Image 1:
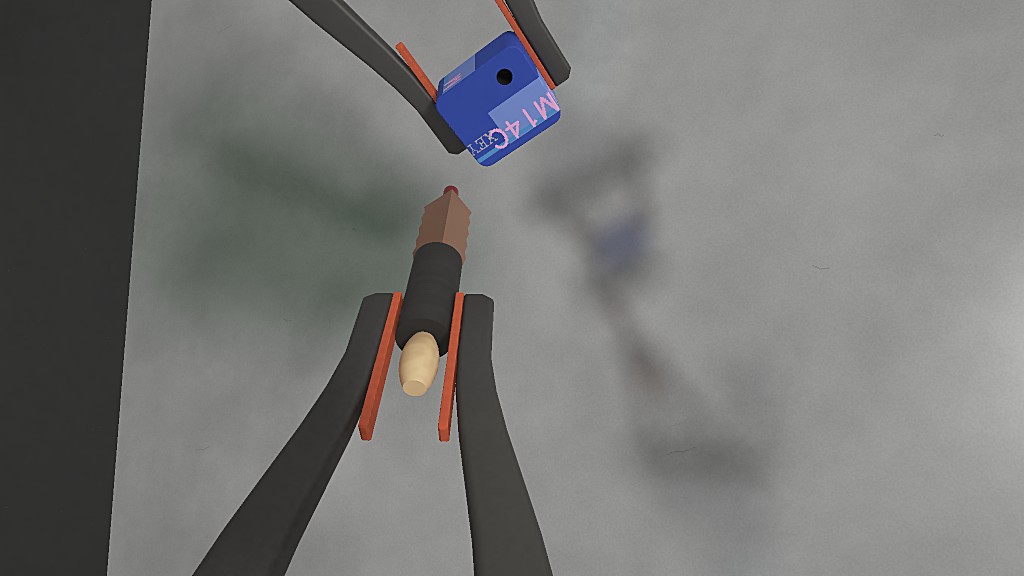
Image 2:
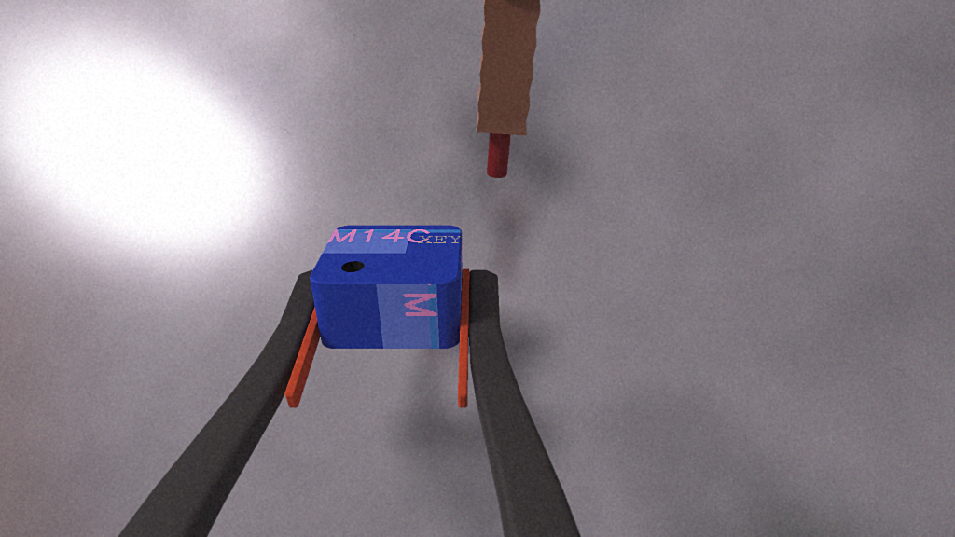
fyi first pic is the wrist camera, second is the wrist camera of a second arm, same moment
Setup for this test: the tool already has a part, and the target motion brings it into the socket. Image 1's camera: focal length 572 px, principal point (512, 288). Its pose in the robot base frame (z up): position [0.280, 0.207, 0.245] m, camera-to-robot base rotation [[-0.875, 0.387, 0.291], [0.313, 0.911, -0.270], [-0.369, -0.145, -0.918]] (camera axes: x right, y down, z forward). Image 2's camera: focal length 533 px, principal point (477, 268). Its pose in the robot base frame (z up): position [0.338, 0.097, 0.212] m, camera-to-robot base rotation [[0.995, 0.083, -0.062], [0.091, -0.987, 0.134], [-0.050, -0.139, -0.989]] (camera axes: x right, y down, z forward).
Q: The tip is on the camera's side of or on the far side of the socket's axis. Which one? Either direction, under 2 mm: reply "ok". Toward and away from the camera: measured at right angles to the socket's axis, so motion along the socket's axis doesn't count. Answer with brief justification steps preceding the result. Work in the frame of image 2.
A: Image 2: tip at (496, 174), socket at (352, 266)
Image 1: tip at (451, 191), socket at (504, 77)
Let g be the gap along the axis, d the offset away from image 2's camera, and s the offset to the right in image 2
s ≈ 30.4 mm
In image 2 it looks 15.4 mm out along the axis: 0.88 g + 0.48 d - 0.08 s = 15.4
In image 1 it looks 28.5 mm out along the axis: 0.31 g + 0.8 d + 0.51 s = 28.5
Solving: g = 14.5 mm, d = 10.6 mm
=> far side

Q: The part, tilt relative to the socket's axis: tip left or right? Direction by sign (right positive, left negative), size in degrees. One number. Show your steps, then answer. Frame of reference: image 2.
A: Tip at (496, 174)
30 mm back along its center line: (509, 17)
If it were straight, that would be at (499, 16)
The difference has a component of 9.2 px right
At about 5.47 px/mm, that's 9.2 / 5.47 = 1.7 mm
Its tail end leans asin(1.7 / 30) = 3° that way, so its tip points left
=> -3

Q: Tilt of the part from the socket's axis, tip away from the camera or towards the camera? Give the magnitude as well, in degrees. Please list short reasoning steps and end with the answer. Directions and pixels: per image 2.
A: If it were straight, the part would be seen about 70° from end-on
It's seen about 69° from end-on
Its tail end leans 70 - 69 = 1° towards the camera, so its tip points away from the camera
=> 1° away
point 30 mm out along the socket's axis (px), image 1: (510, 117)
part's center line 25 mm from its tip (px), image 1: (442, 240)
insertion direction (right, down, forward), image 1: [-0.06, -0.61, 0.79]
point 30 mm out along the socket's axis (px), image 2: (332, 115)
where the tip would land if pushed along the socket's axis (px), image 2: (495, 236)
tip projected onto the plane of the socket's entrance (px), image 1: (452, 169)

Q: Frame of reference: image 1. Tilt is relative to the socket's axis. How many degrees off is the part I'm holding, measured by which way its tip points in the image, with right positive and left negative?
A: 4°

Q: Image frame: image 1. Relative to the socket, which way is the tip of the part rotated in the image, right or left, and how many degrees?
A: Right, 4 degrees

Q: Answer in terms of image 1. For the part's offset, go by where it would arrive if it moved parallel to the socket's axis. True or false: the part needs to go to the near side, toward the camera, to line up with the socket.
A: True

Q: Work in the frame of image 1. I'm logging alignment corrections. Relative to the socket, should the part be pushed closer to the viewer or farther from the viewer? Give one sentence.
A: It should be pushed closer to the viewer.
